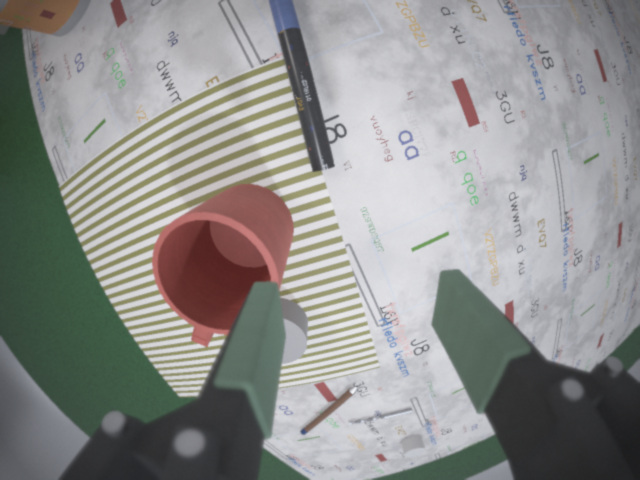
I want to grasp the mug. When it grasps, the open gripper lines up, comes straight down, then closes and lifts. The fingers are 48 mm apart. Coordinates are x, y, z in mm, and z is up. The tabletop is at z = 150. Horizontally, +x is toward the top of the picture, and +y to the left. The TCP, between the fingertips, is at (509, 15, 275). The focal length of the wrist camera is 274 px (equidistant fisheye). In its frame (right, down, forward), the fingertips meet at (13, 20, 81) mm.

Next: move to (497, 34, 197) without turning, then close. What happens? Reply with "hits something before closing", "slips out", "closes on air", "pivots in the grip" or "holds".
holds

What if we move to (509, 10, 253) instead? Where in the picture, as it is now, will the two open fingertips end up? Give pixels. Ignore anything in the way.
(301, 277) and (424, 268)

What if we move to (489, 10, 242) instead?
(306, 306) and (411, 299)

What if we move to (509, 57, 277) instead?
(160, 307) and (301, 308)

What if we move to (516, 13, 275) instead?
(288, 291) and (444, 280)
